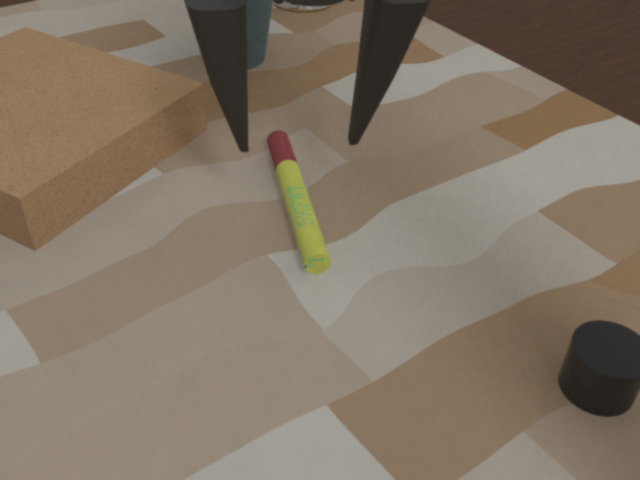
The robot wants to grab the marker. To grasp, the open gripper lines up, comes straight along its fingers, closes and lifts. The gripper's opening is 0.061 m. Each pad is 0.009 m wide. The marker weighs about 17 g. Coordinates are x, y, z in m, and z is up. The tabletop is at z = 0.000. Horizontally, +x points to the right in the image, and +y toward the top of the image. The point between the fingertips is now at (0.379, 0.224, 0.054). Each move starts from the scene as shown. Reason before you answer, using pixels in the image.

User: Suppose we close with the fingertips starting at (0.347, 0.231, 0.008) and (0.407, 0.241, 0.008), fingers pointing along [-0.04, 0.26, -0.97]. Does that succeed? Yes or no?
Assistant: Open fingertips: (249, 197) and (341, 190)
Their height above the table: 0.008 m
Way in: clear.
The fingers overlap it by 0.009 m from their tips.
Width at the pads: 0.015 m
Once gripped, the pads press on it head-on.
Weight: about 17 g
Center of mass: (295, 194)
The pads can hold that.
Answer: Yes

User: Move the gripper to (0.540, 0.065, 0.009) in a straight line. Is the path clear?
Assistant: Path of the gripper's tip: (298, 144) to (630, 410)
Height above the table: 0.054 m to 0.009 m
After 0.171 m, a finger hits the cylinder at (598, 321).
Answer: No.
